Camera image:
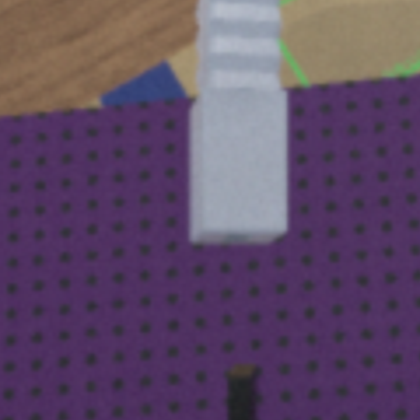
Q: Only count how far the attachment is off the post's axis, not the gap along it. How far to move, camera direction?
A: 10.7 mm toward the camera.

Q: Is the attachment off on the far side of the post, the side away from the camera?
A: Yes

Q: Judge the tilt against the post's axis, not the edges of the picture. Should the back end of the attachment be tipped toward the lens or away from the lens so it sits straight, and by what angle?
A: Toward the lens, 12°

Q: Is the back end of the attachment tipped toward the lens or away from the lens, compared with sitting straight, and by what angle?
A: Away from the lens, 12°
